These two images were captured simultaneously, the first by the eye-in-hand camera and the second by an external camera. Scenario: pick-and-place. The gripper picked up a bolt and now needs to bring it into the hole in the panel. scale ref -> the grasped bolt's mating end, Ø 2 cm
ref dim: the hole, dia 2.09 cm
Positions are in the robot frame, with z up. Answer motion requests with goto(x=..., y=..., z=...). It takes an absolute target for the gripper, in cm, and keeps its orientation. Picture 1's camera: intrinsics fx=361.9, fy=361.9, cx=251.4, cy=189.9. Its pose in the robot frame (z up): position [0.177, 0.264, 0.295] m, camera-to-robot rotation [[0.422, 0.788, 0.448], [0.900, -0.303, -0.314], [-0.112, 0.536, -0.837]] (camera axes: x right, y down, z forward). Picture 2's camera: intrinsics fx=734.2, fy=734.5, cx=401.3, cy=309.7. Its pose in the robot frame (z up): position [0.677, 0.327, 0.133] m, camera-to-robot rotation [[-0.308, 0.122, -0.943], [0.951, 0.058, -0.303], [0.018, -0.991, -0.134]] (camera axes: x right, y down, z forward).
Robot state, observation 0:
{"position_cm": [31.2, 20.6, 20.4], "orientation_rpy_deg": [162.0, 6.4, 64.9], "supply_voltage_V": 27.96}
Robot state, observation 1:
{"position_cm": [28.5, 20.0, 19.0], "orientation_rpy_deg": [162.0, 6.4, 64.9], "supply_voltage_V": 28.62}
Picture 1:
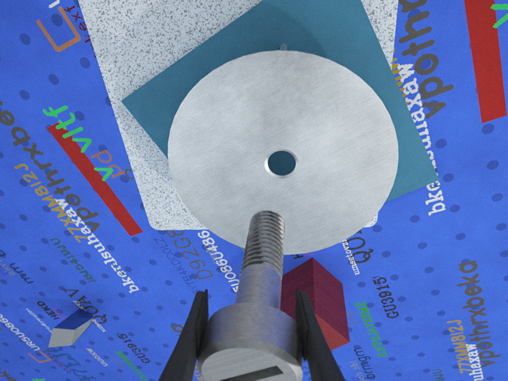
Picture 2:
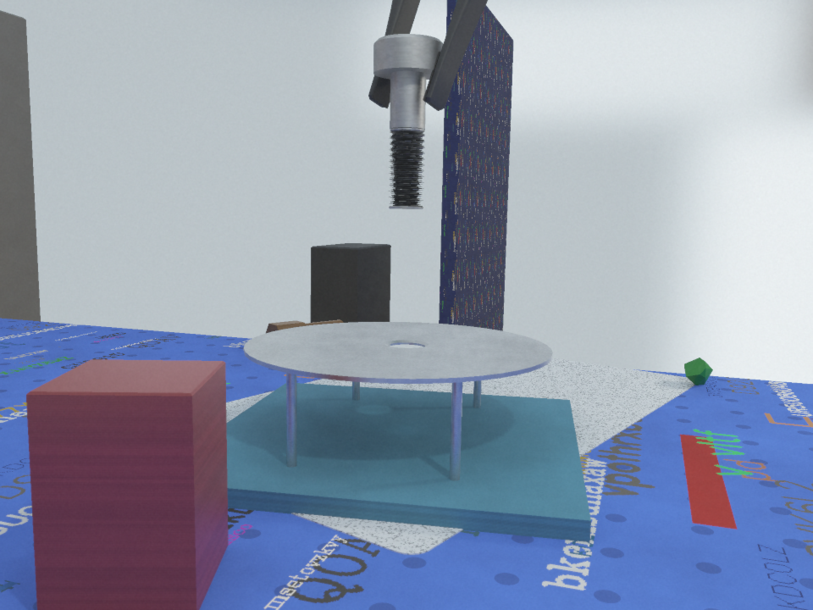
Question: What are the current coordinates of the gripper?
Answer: [28.5, 20.0, 19.0]

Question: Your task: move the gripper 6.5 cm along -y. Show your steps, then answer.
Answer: Now at [28.5, 20.0, 19.0]
Move by [0.0, -6.5, 0.0]
x: 28.5 + 0.0 = 28.5
y: 20.0 - 6.5 = 13.5
z: 19.0 + 0.0 = 19.0
So: goto(x=28.5, y=13.5, z=19.0)

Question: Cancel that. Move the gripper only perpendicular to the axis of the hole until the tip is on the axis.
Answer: goto(x=28.9, y=20.3, z=19.0)

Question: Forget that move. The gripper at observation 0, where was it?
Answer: [31.2, 20.6, 20.4]
